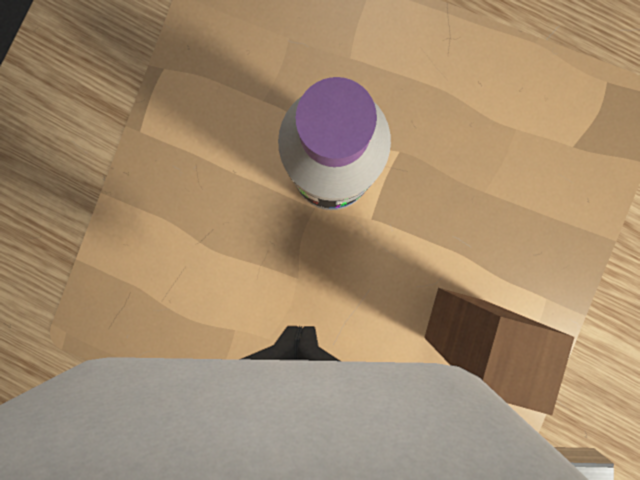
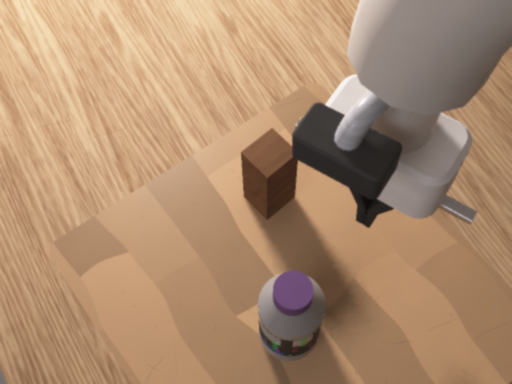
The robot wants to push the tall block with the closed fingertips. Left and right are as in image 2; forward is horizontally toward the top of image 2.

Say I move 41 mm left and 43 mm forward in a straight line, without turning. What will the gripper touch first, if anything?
Nothing
